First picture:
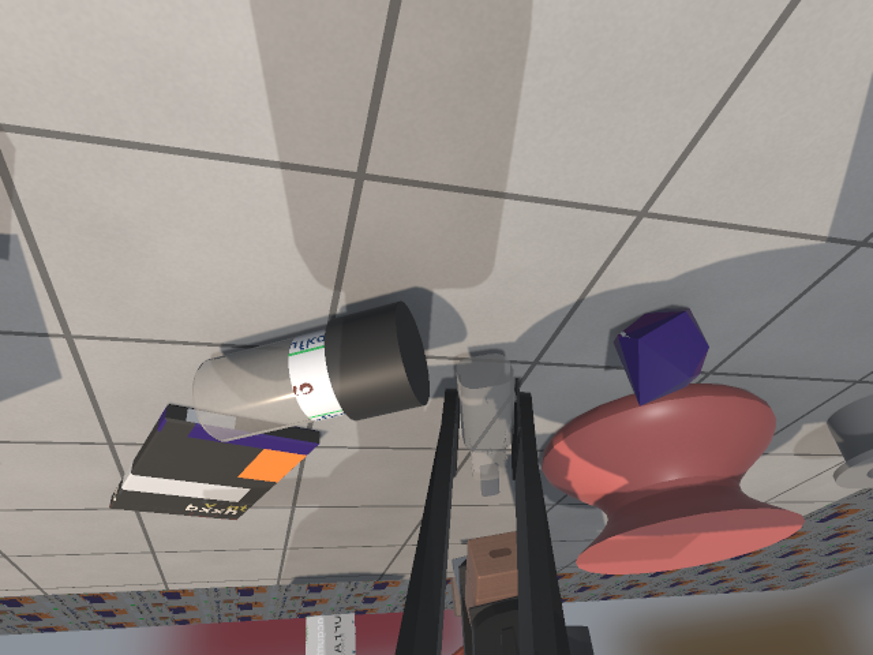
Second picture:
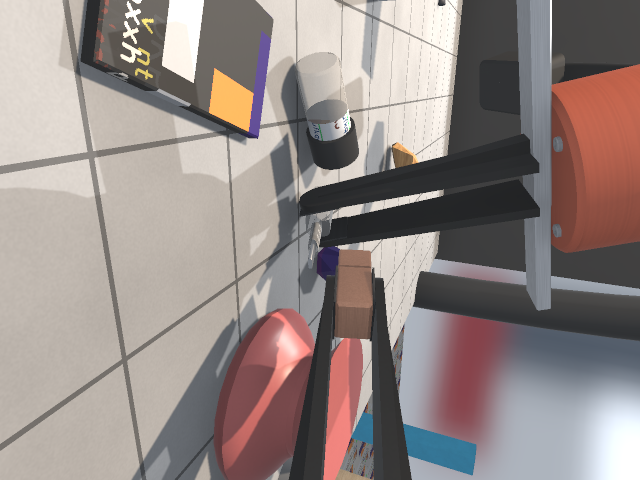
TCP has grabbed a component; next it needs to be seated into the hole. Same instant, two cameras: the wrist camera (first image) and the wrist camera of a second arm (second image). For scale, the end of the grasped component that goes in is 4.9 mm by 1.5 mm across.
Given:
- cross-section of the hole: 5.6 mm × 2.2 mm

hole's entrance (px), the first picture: (500, 552)
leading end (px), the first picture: (490, 493)
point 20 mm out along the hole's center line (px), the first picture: (505, 502)
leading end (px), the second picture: (310, 263)
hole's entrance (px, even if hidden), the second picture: (354, 266)
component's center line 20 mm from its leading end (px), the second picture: (316, 231)
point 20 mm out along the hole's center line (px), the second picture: (354, 236)
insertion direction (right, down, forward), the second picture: [-0.07, 0.52, -0.85]
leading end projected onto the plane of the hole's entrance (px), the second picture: (309, 267)
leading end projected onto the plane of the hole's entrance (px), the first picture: (490, 499)
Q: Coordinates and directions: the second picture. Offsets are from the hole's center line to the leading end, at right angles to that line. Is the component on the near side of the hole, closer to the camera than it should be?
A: No
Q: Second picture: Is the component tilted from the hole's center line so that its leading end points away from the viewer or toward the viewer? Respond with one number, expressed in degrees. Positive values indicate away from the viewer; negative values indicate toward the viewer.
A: 5
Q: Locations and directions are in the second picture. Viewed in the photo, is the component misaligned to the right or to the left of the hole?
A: Left
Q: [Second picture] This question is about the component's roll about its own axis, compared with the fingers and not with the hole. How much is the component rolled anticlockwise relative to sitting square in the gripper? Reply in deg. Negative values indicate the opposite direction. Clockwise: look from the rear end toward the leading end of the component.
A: 13
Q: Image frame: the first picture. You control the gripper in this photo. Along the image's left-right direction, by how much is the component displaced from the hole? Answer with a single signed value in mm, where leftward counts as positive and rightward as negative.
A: +4 mm
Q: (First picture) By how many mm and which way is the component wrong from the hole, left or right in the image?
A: 4 mm left
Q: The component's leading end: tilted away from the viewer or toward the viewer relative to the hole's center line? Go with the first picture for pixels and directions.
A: away
